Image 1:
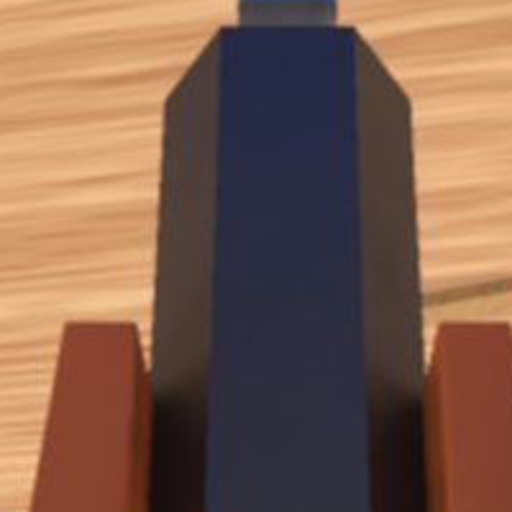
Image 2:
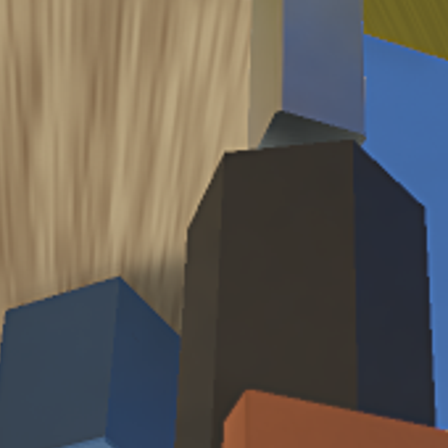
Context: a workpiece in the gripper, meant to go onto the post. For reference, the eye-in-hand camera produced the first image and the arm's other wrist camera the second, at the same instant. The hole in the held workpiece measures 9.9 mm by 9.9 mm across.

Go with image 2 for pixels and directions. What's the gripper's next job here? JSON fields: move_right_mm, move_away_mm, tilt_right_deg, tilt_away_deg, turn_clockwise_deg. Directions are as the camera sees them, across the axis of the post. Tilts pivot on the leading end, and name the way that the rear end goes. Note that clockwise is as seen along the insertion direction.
{"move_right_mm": 0.0, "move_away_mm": 0.0, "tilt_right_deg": 0, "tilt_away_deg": 0, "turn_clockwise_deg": 0}
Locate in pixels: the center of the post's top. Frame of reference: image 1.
(287, 33)
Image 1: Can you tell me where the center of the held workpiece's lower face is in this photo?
(287, 97)
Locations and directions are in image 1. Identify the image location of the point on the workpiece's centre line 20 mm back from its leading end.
(287, 280)
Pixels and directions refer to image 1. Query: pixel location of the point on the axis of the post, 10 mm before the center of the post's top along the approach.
(287, 116)
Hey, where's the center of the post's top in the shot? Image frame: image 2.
(305, 154)
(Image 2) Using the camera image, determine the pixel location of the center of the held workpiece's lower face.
(304, 216)
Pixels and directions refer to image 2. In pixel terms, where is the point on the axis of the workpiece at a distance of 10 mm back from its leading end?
(304, 301)
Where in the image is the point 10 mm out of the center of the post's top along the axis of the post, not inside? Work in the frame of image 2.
(304, 234)
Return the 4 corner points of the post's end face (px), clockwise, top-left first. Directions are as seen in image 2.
(276, 109), (368, 135), (330, 196), (244, 172)
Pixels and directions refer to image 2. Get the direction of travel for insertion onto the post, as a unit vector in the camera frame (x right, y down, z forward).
[0.00, -0.90, 0.44]
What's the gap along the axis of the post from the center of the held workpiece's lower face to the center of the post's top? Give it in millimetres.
8 mm
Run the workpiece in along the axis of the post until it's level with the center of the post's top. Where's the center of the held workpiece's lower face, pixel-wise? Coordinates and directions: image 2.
(305, 154)
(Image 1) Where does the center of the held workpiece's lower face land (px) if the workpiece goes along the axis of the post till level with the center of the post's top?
(287, 33)
